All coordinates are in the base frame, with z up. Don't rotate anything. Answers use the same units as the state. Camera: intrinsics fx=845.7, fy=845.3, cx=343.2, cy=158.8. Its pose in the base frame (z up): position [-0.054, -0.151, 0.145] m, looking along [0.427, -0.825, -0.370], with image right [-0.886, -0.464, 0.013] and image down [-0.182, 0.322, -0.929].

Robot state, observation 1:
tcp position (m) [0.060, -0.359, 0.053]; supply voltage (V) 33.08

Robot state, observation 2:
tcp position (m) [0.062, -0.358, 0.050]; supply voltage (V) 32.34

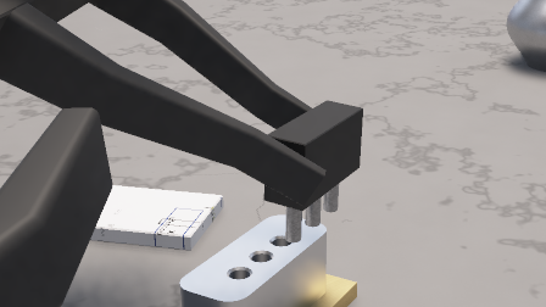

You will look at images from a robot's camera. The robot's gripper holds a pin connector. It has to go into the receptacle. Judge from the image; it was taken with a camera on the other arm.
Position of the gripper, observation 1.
[0.060, -0.359, 0.053]

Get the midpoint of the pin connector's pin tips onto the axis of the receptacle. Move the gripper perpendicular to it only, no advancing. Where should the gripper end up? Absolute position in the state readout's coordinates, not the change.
[0.074, -0.347, 0.050]
